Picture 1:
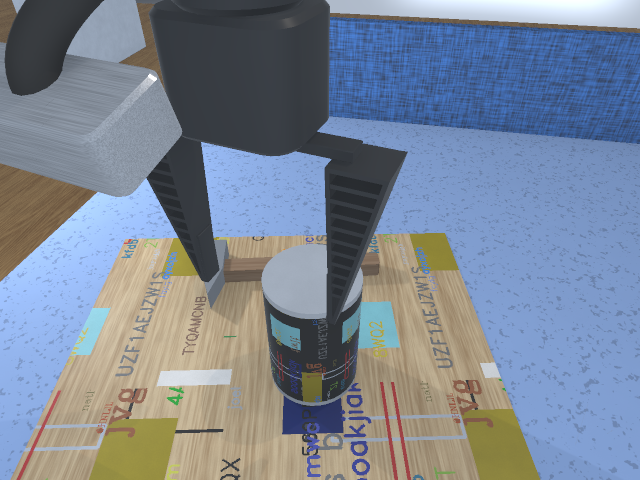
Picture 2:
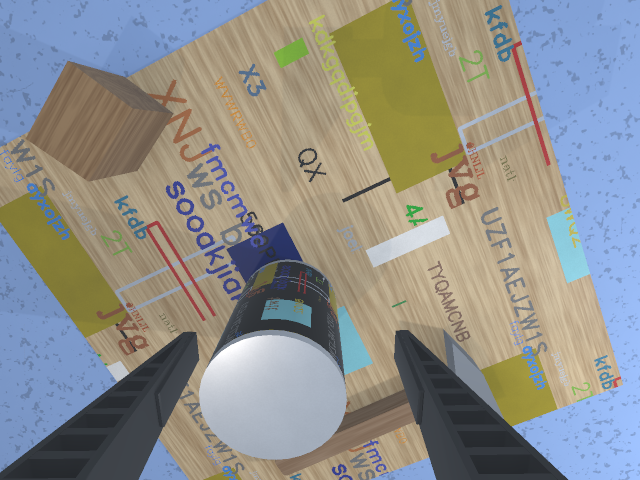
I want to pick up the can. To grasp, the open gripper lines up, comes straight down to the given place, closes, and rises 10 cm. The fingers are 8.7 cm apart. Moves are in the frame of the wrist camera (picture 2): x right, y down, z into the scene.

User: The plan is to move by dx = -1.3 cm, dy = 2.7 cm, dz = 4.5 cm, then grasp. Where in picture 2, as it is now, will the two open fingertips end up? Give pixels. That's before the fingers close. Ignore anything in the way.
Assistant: (201, 370) and (356, 369)

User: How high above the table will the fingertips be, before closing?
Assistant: 8.6 cm

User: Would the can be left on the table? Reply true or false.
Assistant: false
